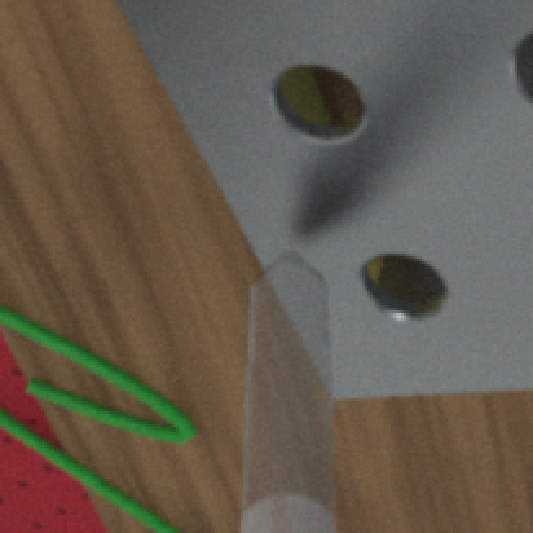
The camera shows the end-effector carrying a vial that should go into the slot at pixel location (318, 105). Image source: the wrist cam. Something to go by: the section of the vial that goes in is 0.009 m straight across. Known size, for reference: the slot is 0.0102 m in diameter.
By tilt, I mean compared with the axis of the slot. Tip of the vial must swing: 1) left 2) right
2
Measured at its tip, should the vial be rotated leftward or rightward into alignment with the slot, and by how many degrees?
Rightward, 12°
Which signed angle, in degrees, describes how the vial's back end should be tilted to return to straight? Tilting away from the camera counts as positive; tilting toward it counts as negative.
+15°
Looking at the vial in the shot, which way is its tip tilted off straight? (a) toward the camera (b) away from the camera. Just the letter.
b
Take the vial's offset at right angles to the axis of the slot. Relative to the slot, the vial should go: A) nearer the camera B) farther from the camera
A
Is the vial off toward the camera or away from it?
away
